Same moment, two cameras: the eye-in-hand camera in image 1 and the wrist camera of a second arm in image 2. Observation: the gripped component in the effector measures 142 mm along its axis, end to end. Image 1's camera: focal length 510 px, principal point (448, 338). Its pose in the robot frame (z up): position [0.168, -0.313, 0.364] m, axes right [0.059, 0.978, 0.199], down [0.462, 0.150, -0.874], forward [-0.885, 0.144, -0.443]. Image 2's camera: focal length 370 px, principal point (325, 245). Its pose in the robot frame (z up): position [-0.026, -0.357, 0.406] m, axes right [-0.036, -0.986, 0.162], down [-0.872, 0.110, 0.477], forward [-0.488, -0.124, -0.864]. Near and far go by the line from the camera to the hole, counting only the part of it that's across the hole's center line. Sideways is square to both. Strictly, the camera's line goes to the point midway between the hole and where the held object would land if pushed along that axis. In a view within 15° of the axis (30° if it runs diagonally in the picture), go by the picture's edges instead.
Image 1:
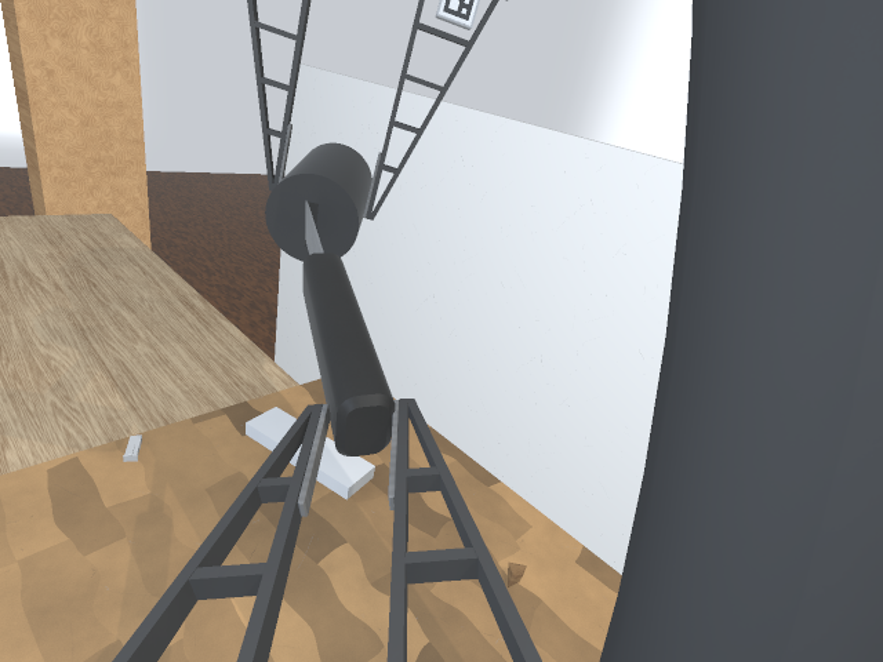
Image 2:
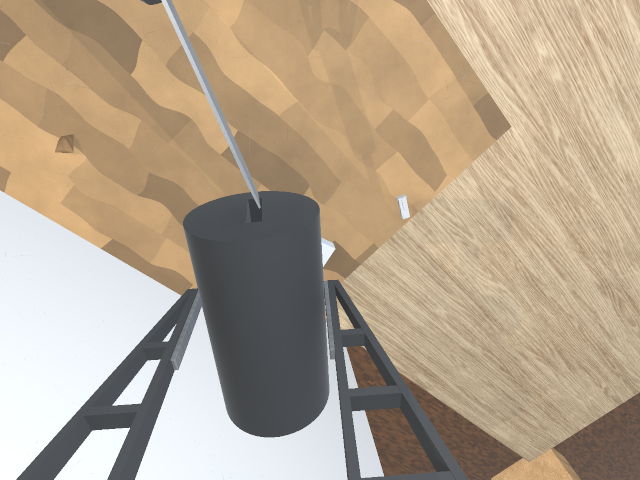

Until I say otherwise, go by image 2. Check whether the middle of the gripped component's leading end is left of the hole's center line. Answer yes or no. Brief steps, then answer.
Tip at (258, 200), hole at (254, 209)
Gap along the axis ≈ 4.6 mm
Pushed straight in, it lands at (260, 213)
Its miss has a component of 5.3 px right
Scale that way ≈ 3.12 px/mm
Offset = 5.3 / 3.12 = 1.7 mm
Answer: No
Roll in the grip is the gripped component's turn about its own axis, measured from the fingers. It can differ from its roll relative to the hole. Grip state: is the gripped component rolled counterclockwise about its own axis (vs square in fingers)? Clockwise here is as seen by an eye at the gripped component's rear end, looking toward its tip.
No
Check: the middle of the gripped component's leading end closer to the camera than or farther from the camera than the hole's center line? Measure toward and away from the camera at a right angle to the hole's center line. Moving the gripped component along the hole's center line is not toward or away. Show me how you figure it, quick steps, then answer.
Image 2: tip at (258, 200), hole at (254, 209)
Image 1: tip at (305, 218), hole at (311, 225)
Let g be the gap along the axis, d the offset away from image 2's camera, and s the offset to the right in image 2
s ≈ 1.7 mm
In image 2 it looks 2.7 mm out along the axis: 0.94 g + 0.34 d = 2.7
In image 1 it looks -1.4 mm out along the axis: 0.36 g + 0.83 d + 0.42 s = -1.4
Solving: g = 4.5 mm, d = -4.5 mm
Answer: Closer
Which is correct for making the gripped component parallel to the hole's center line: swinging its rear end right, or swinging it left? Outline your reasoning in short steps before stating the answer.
Tip at (258, 200)
50 mm back along its center line: (178, 26)
If it were straight, that would be at (234, 13)
The difference has a component of 57.5 px left
At about 4.04 px/mm, that's 57.5 / 4.04 = 14.2 mm
Its rear end leans asin(14.2 / 50) = 16° that way, so its tip points right
Answer: Right
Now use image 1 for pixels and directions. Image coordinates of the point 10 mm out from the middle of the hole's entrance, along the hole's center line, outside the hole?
(307, 232)
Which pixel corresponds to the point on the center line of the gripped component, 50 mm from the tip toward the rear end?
(319, 266)
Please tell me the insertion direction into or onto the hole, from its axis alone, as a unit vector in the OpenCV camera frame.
[-0.05, -0.50, 0.86]
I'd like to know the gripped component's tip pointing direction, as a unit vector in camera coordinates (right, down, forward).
[-0.32, -0.55, 0.77]
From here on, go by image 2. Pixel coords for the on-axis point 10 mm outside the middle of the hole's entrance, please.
(250, 180)
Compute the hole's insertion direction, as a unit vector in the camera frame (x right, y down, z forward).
[0.04, 0.89, 0.45]
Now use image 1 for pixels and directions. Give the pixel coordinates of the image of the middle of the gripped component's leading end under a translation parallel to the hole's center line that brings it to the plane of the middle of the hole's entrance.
(307, 215)
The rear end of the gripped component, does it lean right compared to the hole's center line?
Yes
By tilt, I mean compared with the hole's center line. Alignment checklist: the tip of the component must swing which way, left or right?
right
